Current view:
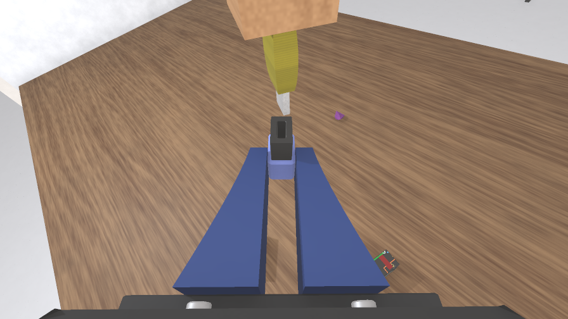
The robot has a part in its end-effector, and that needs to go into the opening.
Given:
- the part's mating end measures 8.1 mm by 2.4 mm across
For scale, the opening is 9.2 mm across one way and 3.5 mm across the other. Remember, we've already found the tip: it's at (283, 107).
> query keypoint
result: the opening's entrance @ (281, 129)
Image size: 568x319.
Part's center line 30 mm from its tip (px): (277, 15)
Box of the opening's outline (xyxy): [276, 120, 286, 138]
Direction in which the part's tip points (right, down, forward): [0.04, 0.61, 0.79]
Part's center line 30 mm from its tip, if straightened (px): (283, 15)
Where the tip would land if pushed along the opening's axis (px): (283, 128)

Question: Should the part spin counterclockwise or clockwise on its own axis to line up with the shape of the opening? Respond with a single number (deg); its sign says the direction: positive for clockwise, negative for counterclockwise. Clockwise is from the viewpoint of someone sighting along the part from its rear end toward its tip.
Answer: 17.9

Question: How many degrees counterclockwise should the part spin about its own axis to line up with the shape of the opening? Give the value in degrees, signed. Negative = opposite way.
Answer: -17.9

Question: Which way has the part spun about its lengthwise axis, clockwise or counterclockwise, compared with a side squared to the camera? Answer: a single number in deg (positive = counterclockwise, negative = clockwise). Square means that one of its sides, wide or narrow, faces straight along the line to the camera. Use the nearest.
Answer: 15.9

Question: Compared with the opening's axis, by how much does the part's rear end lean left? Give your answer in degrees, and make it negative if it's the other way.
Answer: 2.9

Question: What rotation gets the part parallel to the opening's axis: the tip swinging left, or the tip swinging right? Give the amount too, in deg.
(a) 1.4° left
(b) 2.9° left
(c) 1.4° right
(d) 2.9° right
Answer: b
